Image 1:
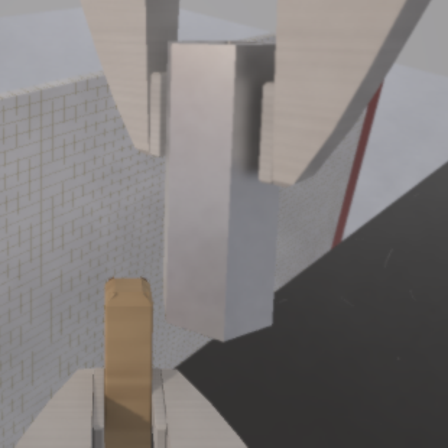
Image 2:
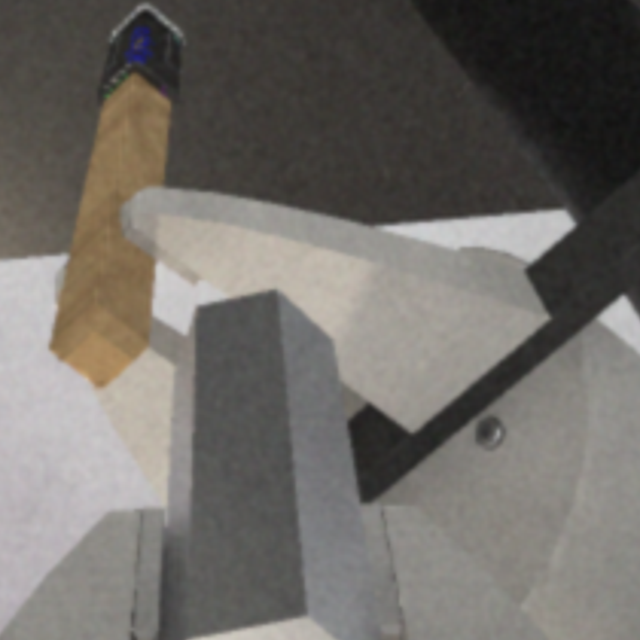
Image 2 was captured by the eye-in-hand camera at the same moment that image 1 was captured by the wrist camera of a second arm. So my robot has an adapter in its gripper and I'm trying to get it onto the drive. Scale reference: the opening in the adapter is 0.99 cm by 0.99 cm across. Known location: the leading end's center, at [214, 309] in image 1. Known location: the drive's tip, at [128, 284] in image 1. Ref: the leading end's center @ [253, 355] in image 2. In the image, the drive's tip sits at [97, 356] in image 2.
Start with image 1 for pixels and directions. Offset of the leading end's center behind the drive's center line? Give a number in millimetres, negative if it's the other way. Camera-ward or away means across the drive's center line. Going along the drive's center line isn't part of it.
-11.2

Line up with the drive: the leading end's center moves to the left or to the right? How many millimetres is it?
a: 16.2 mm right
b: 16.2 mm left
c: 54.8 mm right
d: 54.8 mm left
b

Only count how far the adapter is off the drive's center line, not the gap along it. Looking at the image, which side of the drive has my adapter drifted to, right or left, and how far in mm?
Right, 16.2 mm

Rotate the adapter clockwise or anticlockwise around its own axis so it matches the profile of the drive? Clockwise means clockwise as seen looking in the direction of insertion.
clockwise
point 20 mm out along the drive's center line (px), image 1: [128, 189]
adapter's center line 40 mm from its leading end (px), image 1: [222, 84]
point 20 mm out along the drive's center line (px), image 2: [78, 472]
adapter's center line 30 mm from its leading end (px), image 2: [263, 547]
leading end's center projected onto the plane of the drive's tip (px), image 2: [252, 343]
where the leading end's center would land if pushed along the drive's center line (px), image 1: [213, 320]

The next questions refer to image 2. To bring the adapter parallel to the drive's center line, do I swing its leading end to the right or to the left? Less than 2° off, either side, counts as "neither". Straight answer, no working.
neither

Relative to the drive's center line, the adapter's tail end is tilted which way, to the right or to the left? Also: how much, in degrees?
0°
